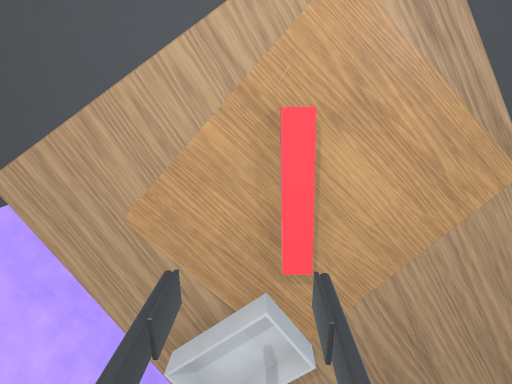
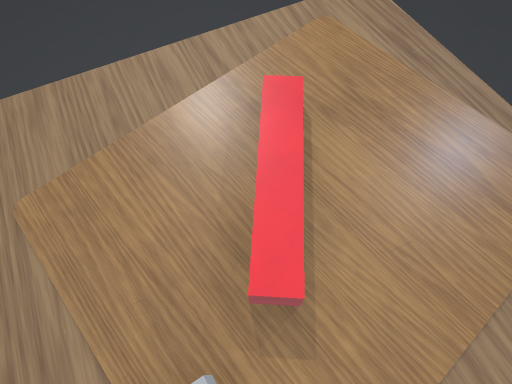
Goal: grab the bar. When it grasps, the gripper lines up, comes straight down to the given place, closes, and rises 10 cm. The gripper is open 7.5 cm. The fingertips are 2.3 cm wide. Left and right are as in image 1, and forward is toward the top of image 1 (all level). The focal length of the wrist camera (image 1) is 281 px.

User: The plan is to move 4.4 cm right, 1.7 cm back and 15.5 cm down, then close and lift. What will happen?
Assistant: It's held firmly, and lifts cleanly.

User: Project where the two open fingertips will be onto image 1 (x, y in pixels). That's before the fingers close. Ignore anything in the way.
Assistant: [261, 215] and [329, 216]

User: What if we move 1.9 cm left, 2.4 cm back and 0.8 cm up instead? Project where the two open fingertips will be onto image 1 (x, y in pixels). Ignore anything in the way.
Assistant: [146, 330] and [278, 333]

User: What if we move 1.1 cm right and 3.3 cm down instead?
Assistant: [210, 258] and [320, 259]

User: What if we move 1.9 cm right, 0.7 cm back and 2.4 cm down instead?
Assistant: [220, 274] and [335, 276]

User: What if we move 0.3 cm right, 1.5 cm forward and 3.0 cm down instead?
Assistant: [196, 238] and [311, 240]

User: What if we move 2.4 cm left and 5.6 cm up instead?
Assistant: [78, 373] and [273, 379]

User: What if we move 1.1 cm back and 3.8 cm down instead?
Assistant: [196, 267] and [303, 268]

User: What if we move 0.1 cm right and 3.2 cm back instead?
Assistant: [186, 331] and [311, 334]

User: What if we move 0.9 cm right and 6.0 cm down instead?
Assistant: [214, 239] and [312, 240]
